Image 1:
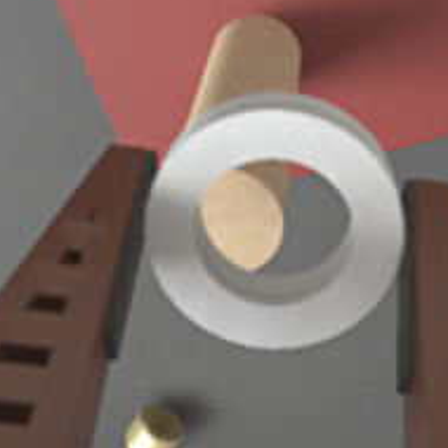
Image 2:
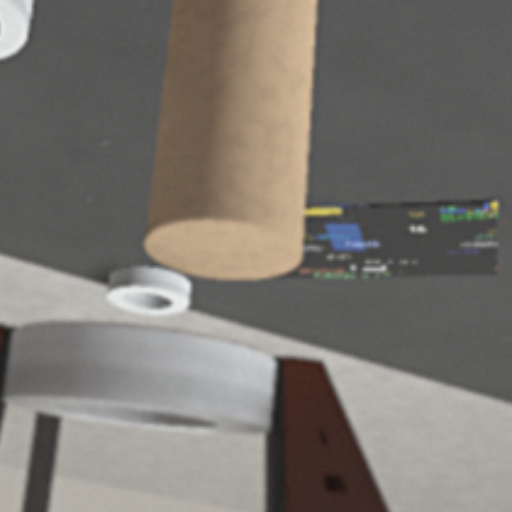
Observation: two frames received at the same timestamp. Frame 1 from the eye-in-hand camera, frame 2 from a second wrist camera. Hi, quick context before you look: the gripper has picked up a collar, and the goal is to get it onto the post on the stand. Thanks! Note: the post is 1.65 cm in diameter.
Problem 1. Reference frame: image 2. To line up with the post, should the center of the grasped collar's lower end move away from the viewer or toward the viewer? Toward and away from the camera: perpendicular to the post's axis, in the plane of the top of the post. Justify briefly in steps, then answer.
Image 2: leading end at [143, 347], post at [222, 251]
Image 1: leading end at [276, 207], post at [220, 223]
Let g be the gap along the axis, d the offset away from image 2's camera, and s the offset to the right in image 2
s ≈ -7.4 mm
In image 2 it looks 11.2 mm out along the axis: 0.93 g + 0.37 d + 0.01 s = 11.2
In image 1 it looks -3.2 mm out along the axis: 0.53 g - 0.84 d + 0.12 s = -3.2
Solving: g = 8.8 mm, d = 8.3 mm
Final answer: toward
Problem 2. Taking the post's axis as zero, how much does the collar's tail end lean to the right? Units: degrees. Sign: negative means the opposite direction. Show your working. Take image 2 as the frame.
Leading end at [143, 347]
10 mm back along its center line: [133, 438]
If it were straight, that would be at [133, 437]
The difference has a component of 0.5 px to the left
At about 9.32 px/mm, that's 0.5 / 9.32 = 0.1 mm
Its tail end leans asin(0.1 / 10) = 1° that way, so its leading end points to the right
Final answer: -1
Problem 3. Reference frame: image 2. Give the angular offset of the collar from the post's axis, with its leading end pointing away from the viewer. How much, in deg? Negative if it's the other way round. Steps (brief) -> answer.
Leading end at [143, 347]
10 mm back along its center line: [133, 438]
If it were straight, that would be at [133, 437]
The difference has a component of 2.3 px away from the viewer
At about 1.81 px/mm, that's 2.3 / 1.81 = 1.3 mm
Its tail end leans asin(1.3 / 10) = 7° that way, so its leading end points toward the viewer
Final answer: -7
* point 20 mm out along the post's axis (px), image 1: [200, 316]
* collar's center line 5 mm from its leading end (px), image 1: [274, 224]
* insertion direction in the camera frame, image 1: [0.05, -0.40, 0.92]
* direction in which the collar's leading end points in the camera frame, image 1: [0.04, -0.28, 0.96]
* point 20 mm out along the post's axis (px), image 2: [206, 440]
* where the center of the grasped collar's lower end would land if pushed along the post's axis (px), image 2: [152, 272]
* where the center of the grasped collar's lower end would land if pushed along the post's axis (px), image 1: [280, 172]
